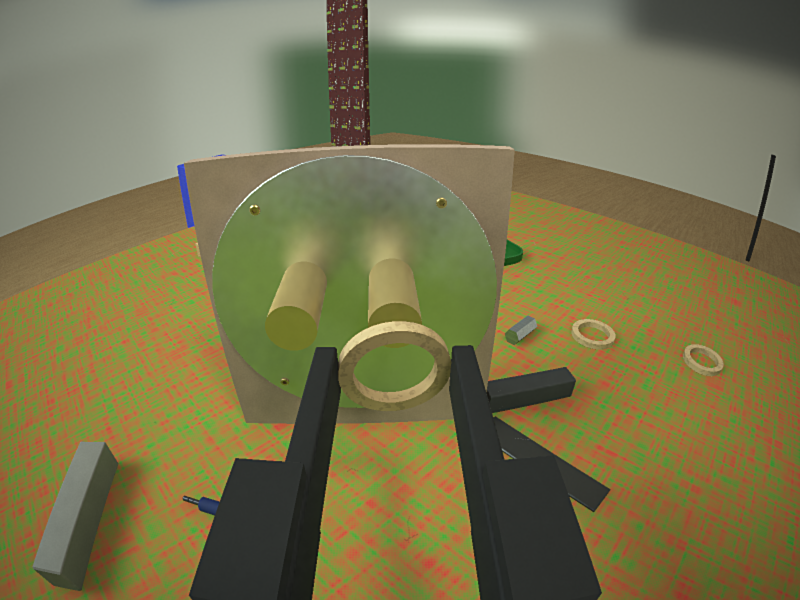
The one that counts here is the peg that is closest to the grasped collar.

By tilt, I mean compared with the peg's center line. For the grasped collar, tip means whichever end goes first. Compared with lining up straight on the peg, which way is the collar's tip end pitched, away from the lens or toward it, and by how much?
Toward the lens, 6°

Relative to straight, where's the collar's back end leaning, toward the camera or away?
It's leaning away from the camera.

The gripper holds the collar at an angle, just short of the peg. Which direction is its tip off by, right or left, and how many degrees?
Left, 4 degrees

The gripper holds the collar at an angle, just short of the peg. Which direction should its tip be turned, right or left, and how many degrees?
Right, 4 degrees

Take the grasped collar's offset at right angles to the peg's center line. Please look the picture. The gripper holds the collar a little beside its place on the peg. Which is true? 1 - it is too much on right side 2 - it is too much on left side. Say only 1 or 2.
2

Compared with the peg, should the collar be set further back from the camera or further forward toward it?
Further back

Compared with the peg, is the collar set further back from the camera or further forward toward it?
Further forward

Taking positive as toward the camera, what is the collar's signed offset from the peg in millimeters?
+1.8 mm
